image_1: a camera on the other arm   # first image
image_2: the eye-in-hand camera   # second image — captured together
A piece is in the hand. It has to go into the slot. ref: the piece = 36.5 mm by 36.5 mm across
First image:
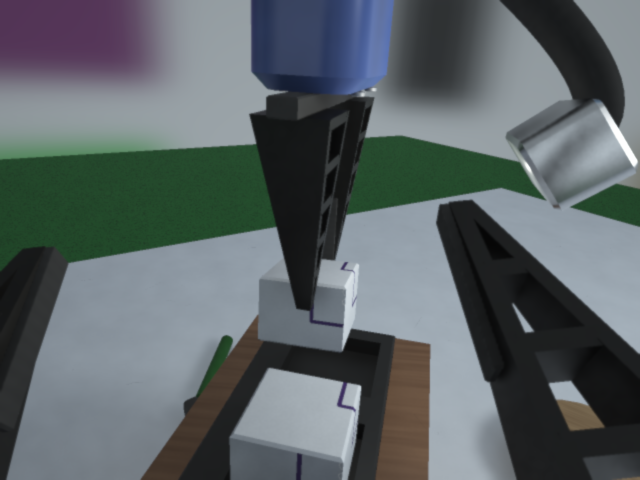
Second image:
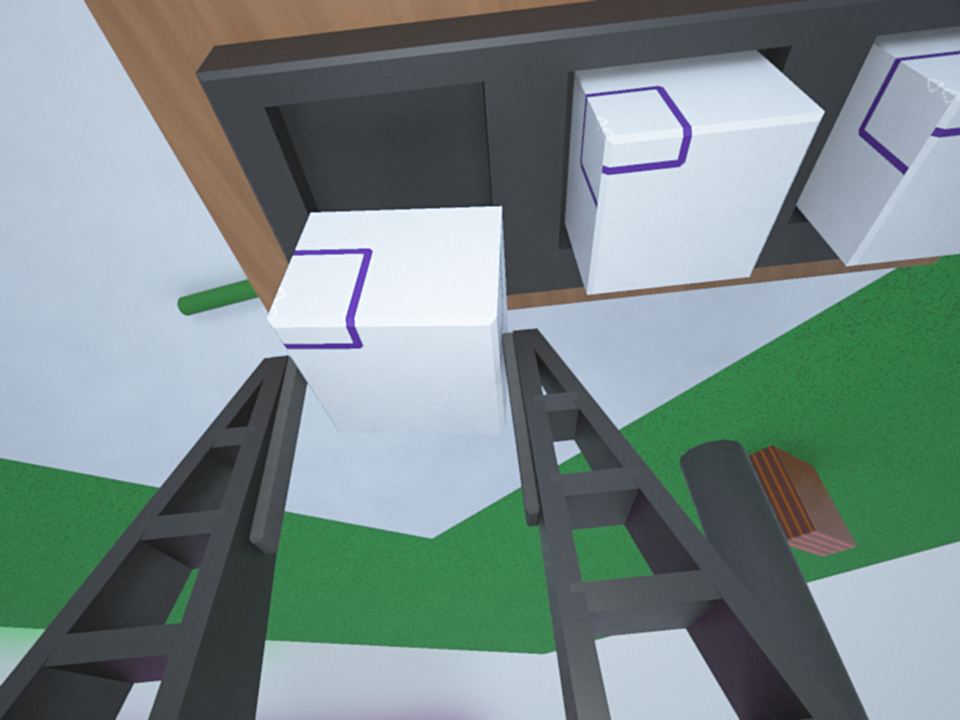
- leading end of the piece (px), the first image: (309, 329)
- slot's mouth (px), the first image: (331, 359)
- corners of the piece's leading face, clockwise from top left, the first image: (284, 310), (352, 320), (339, 352), (260, 340)
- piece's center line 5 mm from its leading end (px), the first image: (310, 319)
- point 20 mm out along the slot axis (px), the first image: (334, 323)
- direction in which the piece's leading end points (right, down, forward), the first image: [-0.05, 0.97, 0.24]
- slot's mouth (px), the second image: (397, 192)
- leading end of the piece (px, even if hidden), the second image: (421, 277)
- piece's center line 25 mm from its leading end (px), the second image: (405, 370)
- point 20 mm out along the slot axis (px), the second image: (393, 249)
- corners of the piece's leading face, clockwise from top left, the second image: (318, 214), (496, 208), (504, 328), (365, 329)
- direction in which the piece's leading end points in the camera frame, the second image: [0.05, -0.80, 0.60]
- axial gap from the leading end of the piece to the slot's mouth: 16.8 mm
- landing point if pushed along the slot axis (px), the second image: (421, 230)
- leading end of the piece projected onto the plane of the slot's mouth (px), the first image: (307, 360)

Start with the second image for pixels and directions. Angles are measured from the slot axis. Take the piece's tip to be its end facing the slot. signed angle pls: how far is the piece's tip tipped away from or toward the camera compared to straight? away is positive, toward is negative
-3°

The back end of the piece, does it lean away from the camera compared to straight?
Yes

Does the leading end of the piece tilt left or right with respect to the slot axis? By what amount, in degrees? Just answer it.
right, 7 degrees

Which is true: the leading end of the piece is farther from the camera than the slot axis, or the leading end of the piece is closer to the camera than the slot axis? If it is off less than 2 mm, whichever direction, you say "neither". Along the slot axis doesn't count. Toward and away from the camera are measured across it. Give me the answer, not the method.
farther

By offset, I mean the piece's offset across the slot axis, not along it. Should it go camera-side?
Yes.
